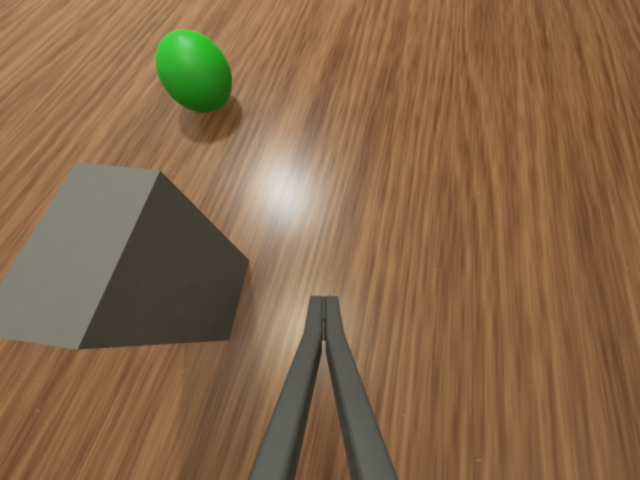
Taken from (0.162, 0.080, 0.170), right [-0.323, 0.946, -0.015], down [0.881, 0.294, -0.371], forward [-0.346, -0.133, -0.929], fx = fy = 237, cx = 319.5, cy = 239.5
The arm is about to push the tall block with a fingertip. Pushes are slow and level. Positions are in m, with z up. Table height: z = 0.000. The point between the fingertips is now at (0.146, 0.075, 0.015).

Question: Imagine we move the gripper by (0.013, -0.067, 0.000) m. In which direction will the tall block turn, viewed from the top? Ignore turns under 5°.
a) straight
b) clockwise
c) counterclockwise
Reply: a

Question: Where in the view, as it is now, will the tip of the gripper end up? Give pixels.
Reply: (220, 292)
